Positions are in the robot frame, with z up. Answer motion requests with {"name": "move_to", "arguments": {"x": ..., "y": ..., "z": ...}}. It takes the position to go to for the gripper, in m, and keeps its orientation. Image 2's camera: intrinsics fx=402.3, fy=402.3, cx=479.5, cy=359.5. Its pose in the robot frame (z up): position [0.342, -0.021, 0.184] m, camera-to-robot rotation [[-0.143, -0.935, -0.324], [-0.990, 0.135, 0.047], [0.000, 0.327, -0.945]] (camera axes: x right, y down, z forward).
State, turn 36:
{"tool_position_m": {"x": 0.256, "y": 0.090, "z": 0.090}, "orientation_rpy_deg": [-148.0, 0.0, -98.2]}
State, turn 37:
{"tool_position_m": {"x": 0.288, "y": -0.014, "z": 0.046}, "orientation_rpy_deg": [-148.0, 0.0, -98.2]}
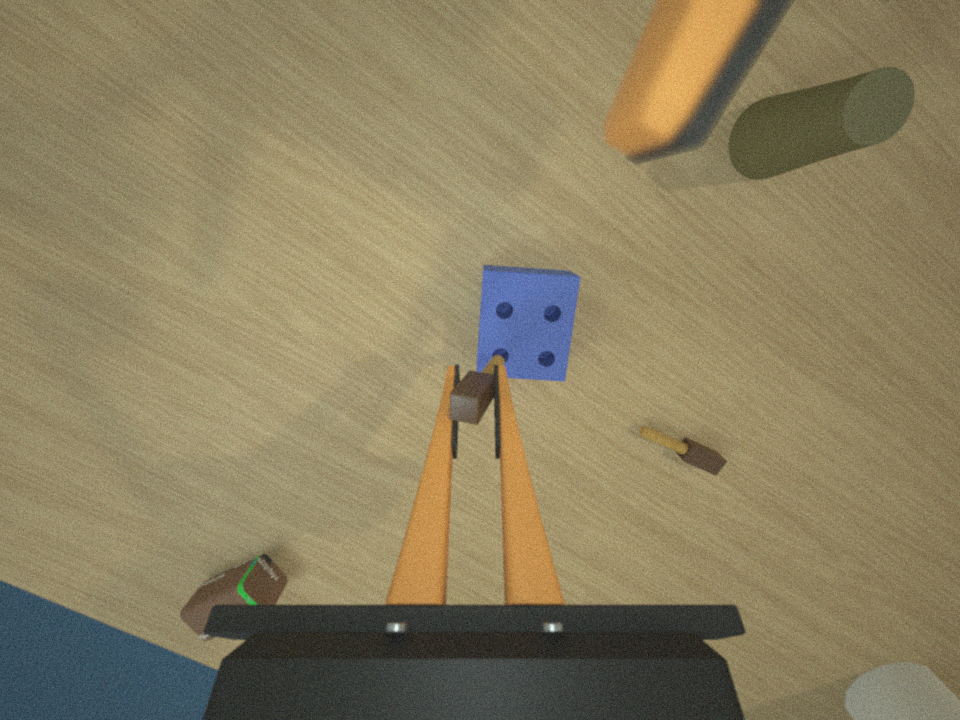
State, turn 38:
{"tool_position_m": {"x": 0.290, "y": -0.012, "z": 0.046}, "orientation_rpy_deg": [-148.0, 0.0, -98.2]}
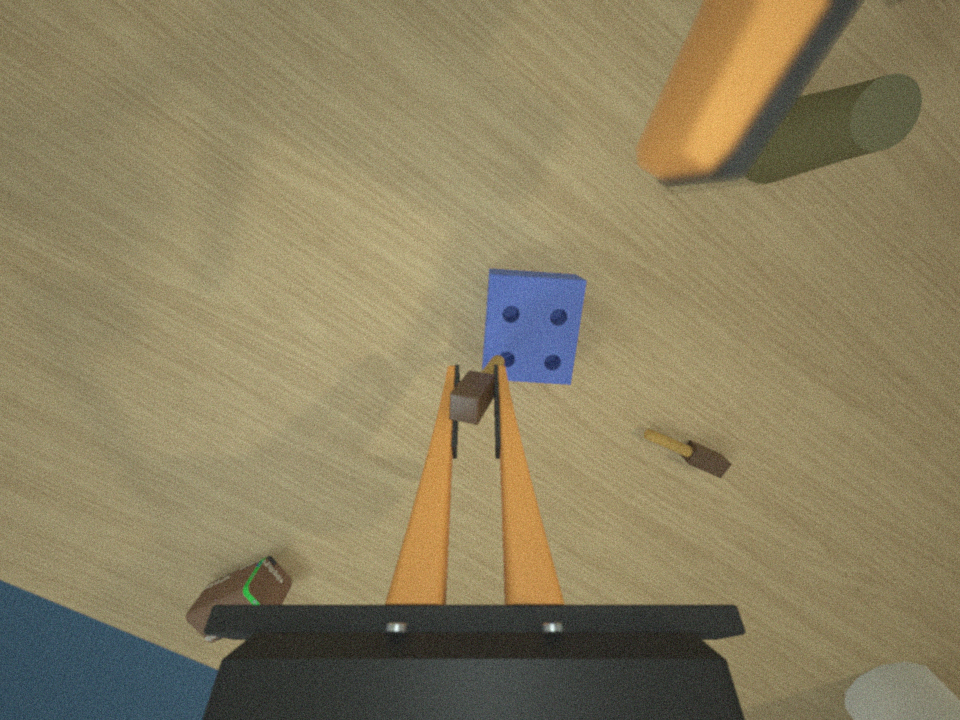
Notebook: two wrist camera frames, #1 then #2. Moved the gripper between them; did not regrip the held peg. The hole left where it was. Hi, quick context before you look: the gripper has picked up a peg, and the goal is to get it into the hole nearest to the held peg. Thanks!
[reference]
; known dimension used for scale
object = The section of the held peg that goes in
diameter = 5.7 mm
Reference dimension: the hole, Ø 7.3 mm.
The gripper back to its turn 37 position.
{"name": "move_to", "arguments": {"x": 0.288, "y": -0.014, "z": 0.046}}
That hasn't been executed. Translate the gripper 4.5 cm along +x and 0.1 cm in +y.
{"name": "move_to", "arguments": {"x": 0.335, "y": -0.011, "z": 0.046}}
